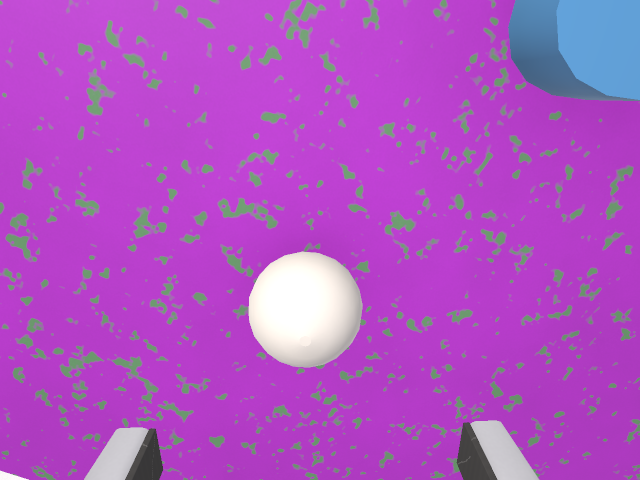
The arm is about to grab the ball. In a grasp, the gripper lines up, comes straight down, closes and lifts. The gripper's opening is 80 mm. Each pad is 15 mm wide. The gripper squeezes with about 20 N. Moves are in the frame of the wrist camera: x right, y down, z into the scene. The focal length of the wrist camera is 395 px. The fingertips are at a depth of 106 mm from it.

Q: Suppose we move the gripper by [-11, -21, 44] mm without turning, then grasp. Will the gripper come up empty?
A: No.
